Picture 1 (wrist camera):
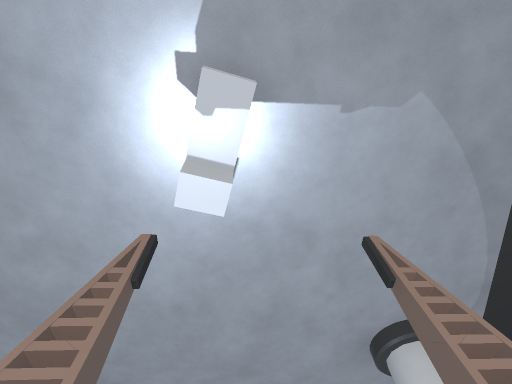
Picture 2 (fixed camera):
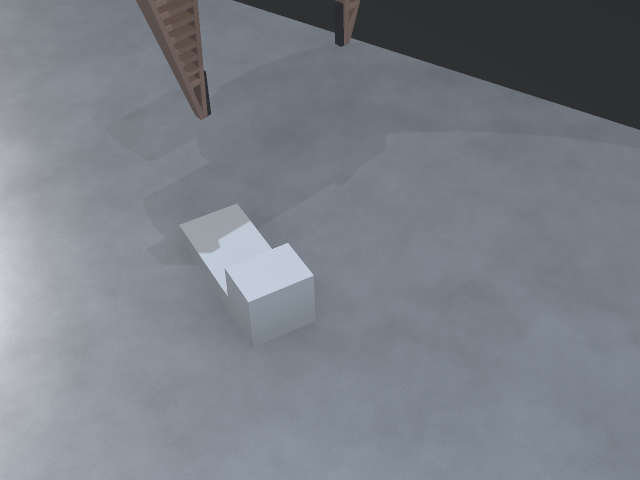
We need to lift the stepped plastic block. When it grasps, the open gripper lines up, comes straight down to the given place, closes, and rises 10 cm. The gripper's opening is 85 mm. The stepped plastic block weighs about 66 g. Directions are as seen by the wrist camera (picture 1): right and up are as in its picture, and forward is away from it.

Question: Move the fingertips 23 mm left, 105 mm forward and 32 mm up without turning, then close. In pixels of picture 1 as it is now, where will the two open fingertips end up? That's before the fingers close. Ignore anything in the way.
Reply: (174, 174) and (282, 177)

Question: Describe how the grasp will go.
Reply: It's held firmly, and lifts cleanly.
